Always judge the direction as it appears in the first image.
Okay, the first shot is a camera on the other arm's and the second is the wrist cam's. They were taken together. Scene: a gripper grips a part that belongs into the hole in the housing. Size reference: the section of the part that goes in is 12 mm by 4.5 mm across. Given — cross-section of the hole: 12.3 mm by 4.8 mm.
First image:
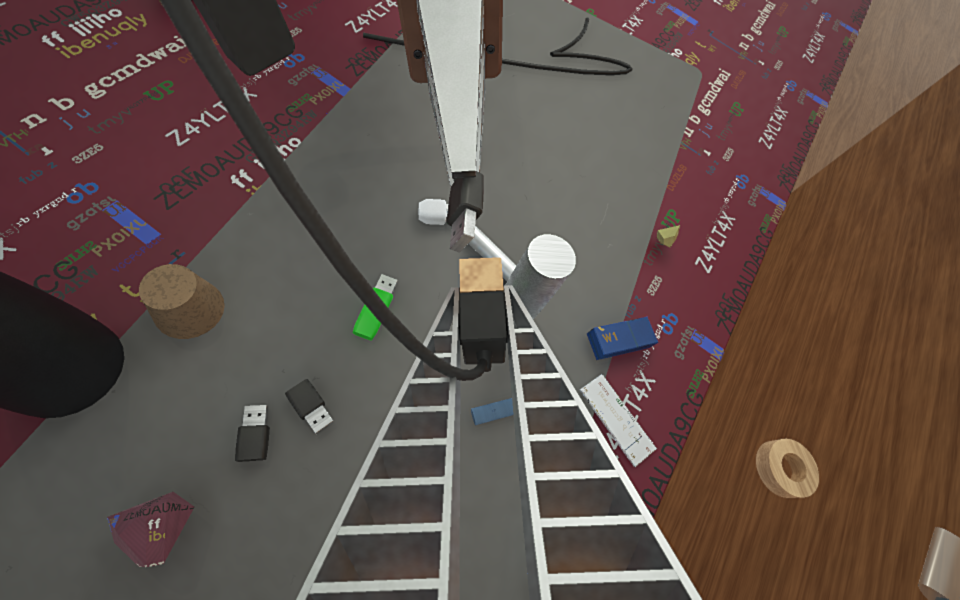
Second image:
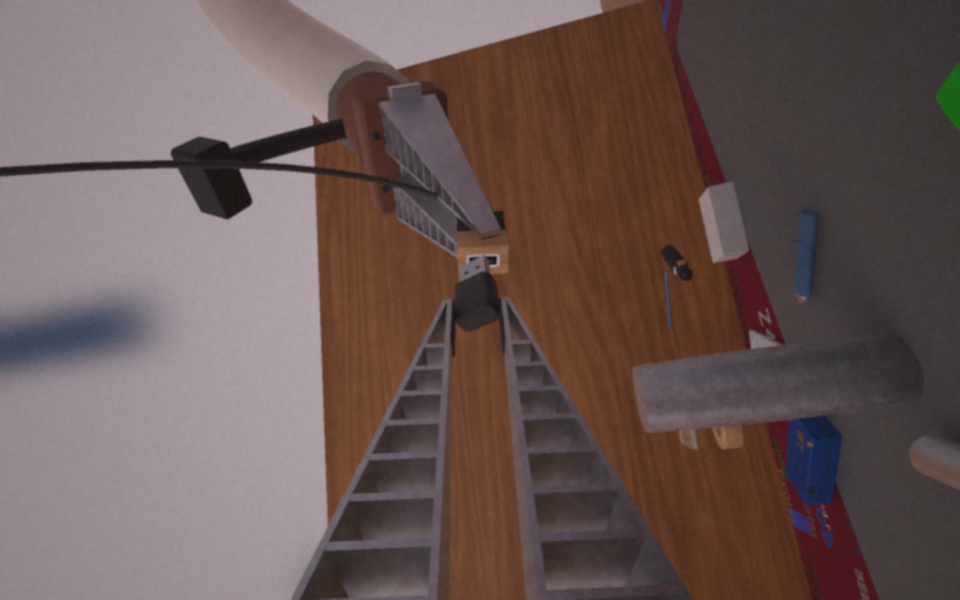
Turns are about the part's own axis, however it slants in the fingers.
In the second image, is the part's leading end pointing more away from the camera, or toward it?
away
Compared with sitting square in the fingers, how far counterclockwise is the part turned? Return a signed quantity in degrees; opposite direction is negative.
-30
